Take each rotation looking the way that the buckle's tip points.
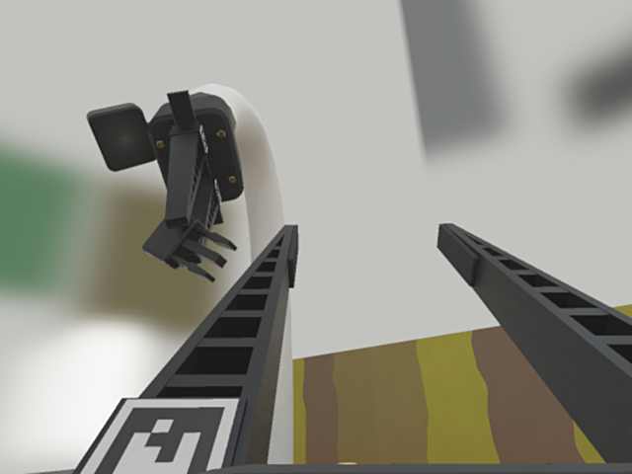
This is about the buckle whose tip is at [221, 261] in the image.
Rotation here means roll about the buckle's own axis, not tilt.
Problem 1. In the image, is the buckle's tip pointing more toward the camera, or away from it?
toward

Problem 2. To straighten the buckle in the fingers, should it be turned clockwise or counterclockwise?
counterclockwise

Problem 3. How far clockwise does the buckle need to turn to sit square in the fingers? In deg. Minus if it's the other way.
-28
